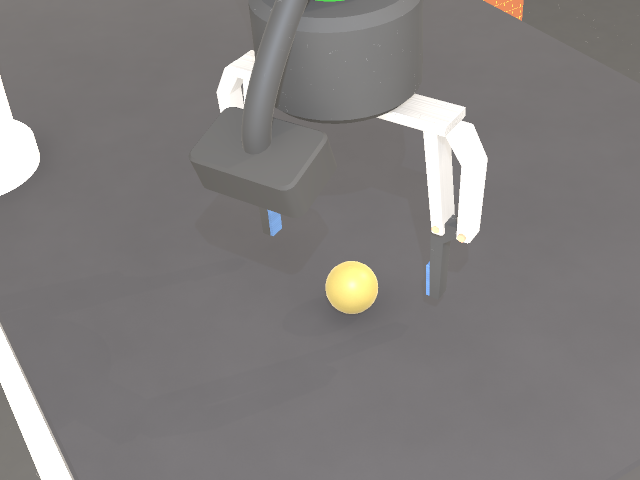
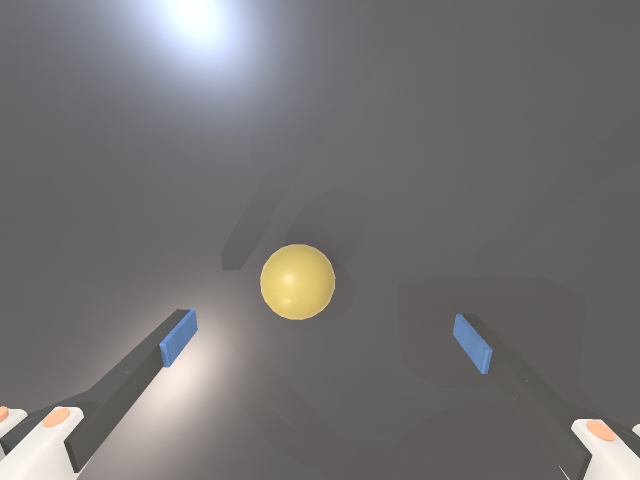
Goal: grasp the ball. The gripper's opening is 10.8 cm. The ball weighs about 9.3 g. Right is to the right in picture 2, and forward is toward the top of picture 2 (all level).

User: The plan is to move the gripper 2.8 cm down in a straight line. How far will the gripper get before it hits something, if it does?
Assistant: About 2.0 cm
